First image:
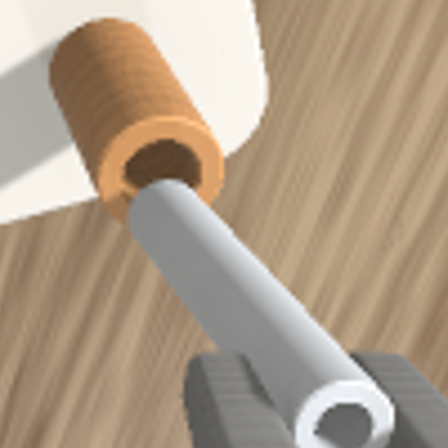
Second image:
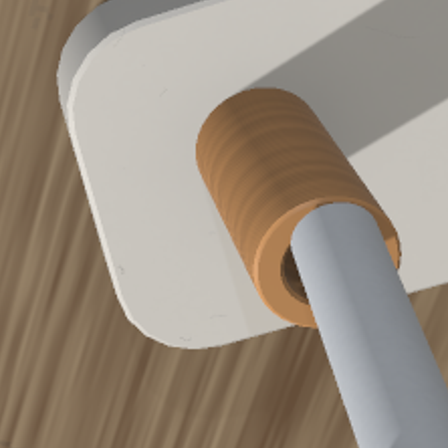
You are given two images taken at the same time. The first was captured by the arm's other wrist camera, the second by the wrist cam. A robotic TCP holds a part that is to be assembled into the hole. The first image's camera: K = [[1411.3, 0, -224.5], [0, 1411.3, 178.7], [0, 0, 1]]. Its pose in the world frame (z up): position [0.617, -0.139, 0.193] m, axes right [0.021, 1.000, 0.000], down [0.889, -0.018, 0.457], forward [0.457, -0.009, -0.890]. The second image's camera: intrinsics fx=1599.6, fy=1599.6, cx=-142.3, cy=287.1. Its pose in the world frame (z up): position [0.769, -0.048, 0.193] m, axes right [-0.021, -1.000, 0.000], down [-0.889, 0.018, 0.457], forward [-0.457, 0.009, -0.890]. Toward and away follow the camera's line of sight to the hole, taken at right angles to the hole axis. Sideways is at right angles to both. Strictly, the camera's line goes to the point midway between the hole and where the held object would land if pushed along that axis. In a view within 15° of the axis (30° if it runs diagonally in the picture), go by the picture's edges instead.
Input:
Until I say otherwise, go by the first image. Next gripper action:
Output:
Tilt the part's back end 5.7° left and 6.7° farther from the camera, pivoting on its tip. Move the part 2 mm right and 4 mm closer to the camera. Then slide it straight in.
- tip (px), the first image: (164, 214)
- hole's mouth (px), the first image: (160, 176)
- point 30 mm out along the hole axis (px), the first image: (233, 313)
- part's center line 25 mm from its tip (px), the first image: (235, 298)
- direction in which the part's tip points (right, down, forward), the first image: [-0.03, -0.32, 0.95]
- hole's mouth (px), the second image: (328, 265)
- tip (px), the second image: (334, 238)
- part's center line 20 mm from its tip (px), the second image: (381, 361)
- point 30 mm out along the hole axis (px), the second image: (418, 418)
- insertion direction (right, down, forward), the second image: [0.00, -0.46, 0.89]
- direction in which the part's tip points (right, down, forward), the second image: [0.03, -0.59, 0.81]
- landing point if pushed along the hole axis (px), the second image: (329, 229)
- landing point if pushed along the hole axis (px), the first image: (160, 206)
